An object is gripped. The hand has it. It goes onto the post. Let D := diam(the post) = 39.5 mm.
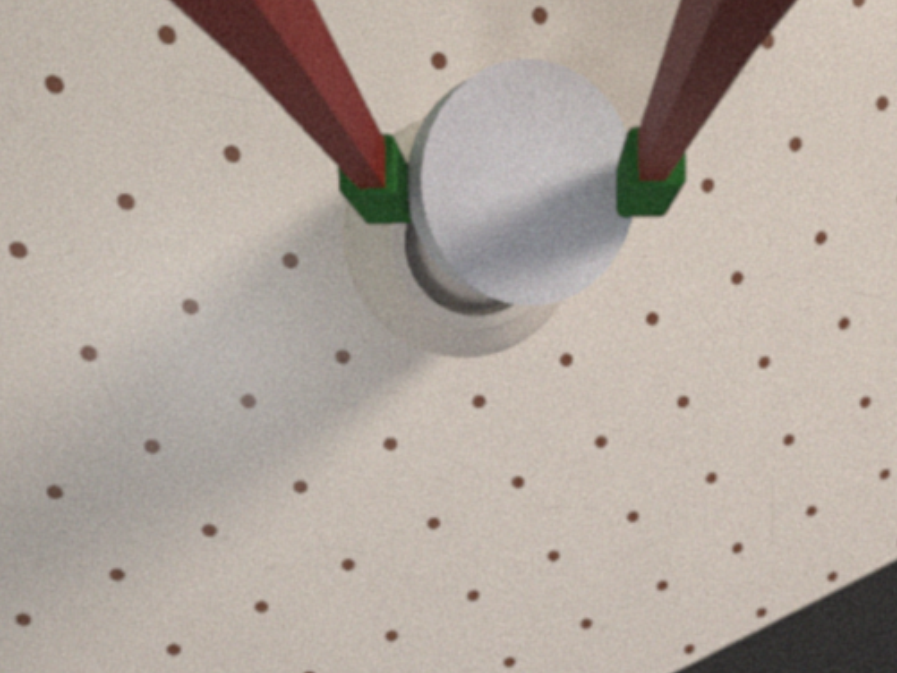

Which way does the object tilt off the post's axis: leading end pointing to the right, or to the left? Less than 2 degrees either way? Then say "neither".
Left
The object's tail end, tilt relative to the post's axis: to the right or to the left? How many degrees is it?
Right, 12 degrees
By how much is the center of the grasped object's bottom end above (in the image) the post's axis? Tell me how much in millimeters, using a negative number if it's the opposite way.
11.2
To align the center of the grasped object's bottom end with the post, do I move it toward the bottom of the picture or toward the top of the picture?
Down
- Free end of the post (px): [476, 244]
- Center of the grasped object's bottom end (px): [513, 190]
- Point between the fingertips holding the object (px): [514, 194]
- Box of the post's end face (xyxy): [391, 156, 557, 327]
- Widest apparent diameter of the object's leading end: 227 px
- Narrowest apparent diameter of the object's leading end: 200 px
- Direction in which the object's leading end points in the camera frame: [-0.39, -0.26, 0.89]
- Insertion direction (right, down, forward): [-0.19, -0.28, 0.94]
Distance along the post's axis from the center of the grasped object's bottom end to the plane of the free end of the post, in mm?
Can't tell exactly when looking along the axis: probably 8 to 25 mm. A side view would settle it.
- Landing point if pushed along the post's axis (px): [504, 193]
